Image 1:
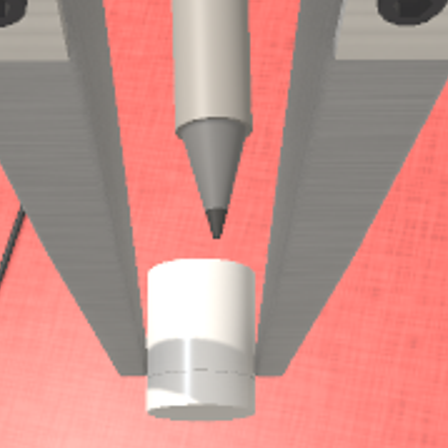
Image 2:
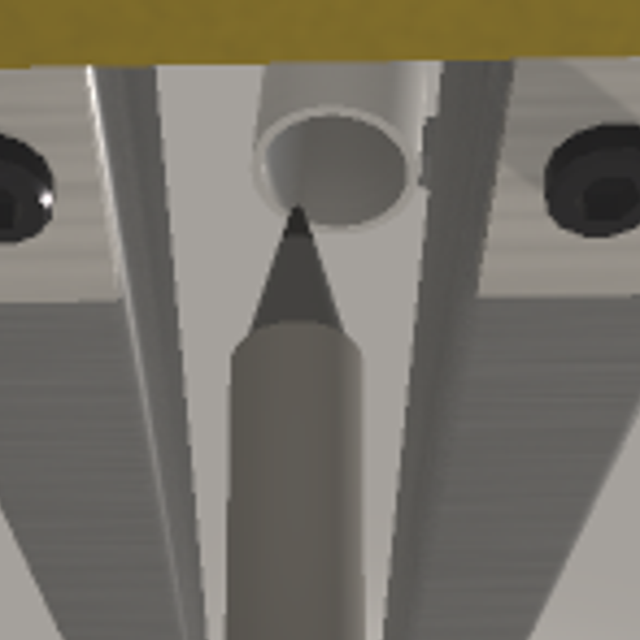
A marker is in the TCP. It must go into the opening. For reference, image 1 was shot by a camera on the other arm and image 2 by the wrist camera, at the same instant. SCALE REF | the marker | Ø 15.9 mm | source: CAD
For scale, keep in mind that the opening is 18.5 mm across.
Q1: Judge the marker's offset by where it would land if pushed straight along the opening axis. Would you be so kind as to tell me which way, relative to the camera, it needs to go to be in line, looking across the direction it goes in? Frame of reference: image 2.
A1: Away from the camera
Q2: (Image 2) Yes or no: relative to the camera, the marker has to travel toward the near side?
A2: No
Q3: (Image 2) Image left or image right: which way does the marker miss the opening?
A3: Image left
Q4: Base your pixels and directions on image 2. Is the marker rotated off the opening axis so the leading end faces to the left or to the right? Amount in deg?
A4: Left, 5.1°
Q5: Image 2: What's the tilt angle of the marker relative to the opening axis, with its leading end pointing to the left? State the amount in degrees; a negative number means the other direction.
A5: 5.1
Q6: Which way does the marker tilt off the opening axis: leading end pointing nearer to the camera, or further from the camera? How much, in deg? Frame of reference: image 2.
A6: Nearer, 1.5°
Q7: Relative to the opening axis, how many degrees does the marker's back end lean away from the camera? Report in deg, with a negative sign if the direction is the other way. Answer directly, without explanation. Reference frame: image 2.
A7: 1.5
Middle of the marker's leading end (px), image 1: (217, 238)
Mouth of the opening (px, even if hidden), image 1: (201, 275)
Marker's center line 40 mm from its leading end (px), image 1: (211, 46)
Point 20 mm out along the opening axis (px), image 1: (201, 179)
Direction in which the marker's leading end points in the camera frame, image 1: [0.03, 1.00, -0.04]
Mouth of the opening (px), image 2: (334, 173)
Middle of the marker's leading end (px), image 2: (297, 210)
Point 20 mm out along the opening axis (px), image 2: (320, 303)
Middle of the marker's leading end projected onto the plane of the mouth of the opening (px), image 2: (304, 151)
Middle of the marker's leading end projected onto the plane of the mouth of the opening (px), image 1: (217, 281)
